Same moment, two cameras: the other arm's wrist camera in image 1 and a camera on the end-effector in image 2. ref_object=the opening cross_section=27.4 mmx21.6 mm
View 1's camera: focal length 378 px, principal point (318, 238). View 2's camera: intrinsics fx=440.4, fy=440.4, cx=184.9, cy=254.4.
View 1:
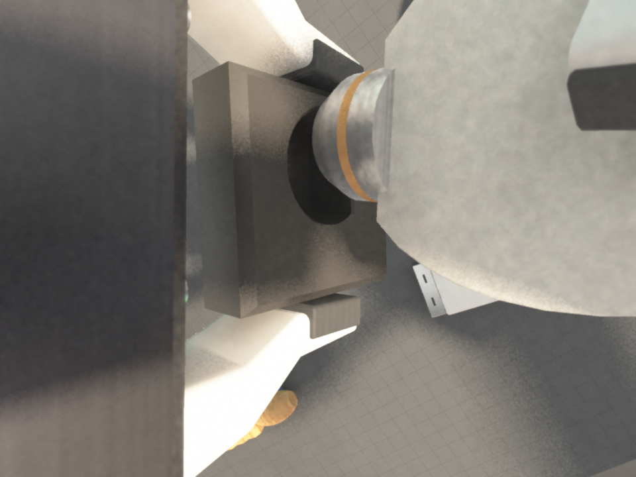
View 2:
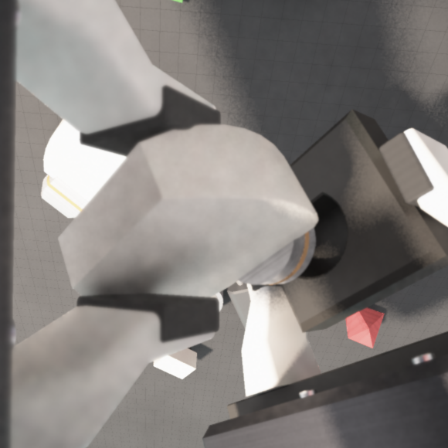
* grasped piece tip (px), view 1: (344, 141)
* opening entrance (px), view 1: (331, 167)
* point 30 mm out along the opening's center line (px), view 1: (453, 150)
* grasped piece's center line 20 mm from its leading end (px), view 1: (422, 135)
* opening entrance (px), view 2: (306, 234)
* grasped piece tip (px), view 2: (285, 242)
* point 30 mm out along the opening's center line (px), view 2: (243, 229)
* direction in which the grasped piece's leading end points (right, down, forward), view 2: [0.69, 0.04, 0.72]
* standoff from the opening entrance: 4 mm
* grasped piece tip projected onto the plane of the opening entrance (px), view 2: (293, 243)
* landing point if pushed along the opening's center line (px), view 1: (331, 143)

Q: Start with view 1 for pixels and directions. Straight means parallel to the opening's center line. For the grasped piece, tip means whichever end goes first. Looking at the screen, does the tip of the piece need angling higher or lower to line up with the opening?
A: Lower

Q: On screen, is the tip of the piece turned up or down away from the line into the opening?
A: up

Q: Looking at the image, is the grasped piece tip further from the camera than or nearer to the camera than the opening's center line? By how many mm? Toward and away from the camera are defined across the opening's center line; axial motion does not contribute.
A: 2 mm further

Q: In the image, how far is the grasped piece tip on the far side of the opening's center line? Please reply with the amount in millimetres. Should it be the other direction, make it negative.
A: 2

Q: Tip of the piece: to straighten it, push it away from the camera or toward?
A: Toward

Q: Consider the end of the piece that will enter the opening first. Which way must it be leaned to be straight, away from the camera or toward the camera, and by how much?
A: Toward the camera, 2.7°

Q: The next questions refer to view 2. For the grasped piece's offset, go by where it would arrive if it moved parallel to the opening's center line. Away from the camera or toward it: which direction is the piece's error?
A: Away from the camera.
